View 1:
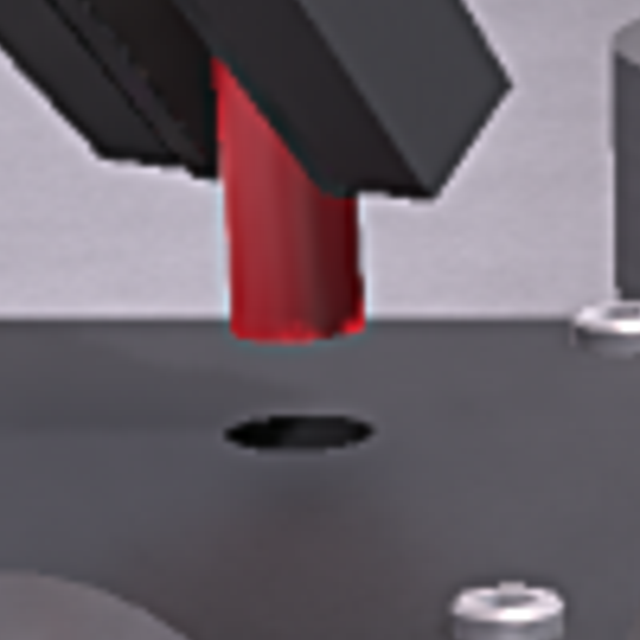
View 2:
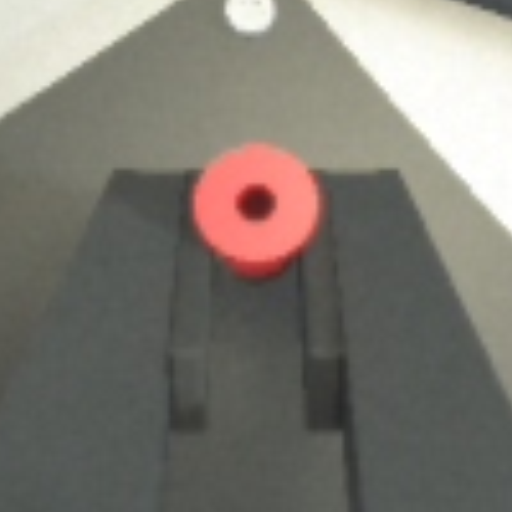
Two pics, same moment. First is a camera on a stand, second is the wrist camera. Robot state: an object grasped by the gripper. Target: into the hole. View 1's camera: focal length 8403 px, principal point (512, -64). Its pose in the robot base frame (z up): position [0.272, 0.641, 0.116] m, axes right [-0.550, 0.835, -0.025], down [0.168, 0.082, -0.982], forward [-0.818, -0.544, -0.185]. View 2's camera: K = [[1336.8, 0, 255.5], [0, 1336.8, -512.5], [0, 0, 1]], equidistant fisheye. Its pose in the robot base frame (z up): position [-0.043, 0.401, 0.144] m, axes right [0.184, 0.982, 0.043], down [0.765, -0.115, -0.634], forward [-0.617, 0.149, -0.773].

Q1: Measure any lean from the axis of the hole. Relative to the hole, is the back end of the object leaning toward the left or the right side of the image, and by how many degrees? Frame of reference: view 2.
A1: Toward the left side, 2 degrees

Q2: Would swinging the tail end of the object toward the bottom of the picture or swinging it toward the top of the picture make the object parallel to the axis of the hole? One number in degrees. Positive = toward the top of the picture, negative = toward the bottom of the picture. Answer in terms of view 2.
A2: 0

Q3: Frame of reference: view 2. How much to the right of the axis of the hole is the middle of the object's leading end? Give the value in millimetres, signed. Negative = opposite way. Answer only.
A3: -0.1

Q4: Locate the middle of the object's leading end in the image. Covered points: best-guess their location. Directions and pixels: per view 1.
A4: (298, 328)

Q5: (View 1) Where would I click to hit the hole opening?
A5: (299, 433)

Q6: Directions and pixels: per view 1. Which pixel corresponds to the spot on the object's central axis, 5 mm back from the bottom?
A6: (292, 228)

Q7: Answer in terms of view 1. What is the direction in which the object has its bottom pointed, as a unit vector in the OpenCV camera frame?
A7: [0.06, 0.99, 0.16]

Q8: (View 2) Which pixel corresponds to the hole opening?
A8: (254, 247)

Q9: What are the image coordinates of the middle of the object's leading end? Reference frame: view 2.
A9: (256, 238)

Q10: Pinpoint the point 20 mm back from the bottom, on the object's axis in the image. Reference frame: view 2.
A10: (256, 207)

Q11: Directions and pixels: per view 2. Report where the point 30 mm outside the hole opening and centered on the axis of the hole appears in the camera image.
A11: (271, 200)

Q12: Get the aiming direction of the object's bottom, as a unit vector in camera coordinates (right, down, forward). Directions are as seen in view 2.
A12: [0.00, 0.63, 0.77]

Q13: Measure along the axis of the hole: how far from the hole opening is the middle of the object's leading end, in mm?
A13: 5.3 mm

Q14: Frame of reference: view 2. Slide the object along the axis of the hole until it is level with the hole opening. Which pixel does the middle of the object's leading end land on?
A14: (253, 245)

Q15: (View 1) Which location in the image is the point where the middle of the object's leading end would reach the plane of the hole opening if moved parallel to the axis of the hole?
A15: (302, 432)
